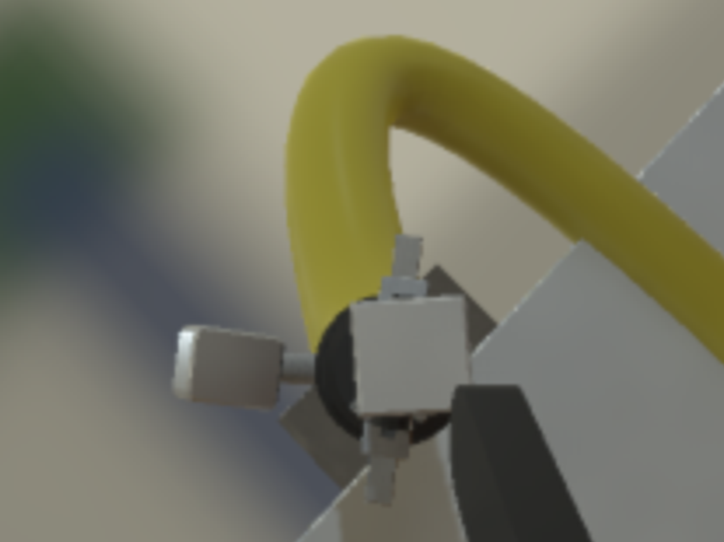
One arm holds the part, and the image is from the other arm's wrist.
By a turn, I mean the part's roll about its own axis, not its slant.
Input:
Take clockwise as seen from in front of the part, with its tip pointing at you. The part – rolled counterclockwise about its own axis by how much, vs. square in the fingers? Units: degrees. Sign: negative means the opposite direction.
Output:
+11.2
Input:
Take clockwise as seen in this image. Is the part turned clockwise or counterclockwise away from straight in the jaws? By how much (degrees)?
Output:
Counterclockwise, 11.2 degrees
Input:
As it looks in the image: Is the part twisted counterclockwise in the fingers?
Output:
Yes
